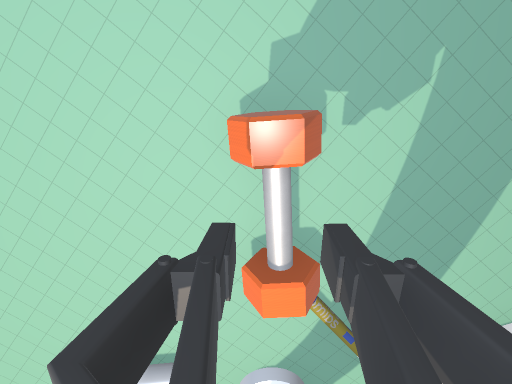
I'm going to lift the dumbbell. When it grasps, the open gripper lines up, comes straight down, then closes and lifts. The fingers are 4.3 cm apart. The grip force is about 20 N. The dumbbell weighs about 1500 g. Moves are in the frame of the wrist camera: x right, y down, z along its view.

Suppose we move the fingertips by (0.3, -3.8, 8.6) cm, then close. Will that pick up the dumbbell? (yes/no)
no

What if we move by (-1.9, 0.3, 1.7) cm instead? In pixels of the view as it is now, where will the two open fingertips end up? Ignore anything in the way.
(203, 241) and (279, 242)

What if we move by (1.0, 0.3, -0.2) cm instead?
(255, 248) and (342, 249)

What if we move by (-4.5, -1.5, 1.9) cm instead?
(159, 209) and (234, 210)

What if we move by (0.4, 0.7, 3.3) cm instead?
(246, 243) and (315, 243)

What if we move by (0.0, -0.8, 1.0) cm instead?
(237, 223) and (317, 224)

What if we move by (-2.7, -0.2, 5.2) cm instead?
(202, 225) and (264, 226)

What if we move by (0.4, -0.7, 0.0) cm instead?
(243, 229) and (329, 229)
